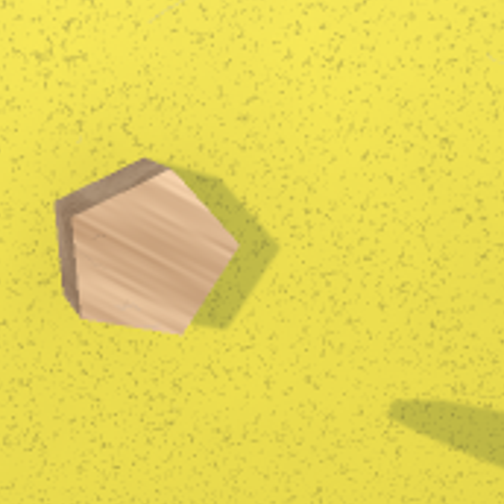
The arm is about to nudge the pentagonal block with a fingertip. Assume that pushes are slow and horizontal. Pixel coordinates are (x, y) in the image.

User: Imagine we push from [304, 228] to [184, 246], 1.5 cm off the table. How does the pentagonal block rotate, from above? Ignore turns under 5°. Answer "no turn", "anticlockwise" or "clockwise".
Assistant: no turn

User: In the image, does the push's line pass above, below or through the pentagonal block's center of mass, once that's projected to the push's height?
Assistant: Through it

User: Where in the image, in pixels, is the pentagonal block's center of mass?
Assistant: [136, 248]

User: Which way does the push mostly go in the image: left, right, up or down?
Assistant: left
